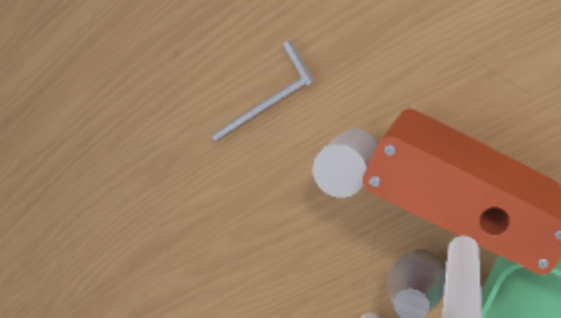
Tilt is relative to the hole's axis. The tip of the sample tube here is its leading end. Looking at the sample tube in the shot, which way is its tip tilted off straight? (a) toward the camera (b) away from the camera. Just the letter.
b
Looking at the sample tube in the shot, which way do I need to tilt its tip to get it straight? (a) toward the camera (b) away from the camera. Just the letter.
a
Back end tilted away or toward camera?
toward
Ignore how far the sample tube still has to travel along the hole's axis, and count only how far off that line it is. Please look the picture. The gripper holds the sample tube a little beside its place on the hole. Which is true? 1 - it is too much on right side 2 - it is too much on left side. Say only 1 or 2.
2
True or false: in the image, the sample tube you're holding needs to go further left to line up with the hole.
False
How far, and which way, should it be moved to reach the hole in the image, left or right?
11.2 mm right
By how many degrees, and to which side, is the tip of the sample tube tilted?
2° to the left
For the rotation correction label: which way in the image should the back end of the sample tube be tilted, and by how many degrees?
Left, 2°
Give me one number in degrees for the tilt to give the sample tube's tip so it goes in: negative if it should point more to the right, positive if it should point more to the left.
-2°
